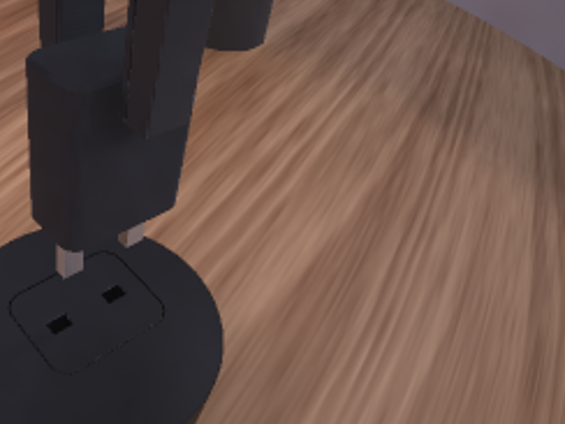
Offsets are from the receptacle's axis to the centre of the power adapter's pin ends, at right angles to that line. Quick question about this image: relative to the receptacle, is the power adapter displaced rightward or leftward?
It's displaced rightward.

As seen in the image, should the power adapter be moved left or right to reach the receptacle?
Left

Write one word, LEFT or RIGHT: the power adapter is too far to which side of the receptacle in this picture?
RIGHT

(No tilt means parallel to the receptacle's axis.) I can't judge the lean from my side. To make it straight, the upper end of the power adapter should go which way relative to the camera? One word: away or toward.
toward
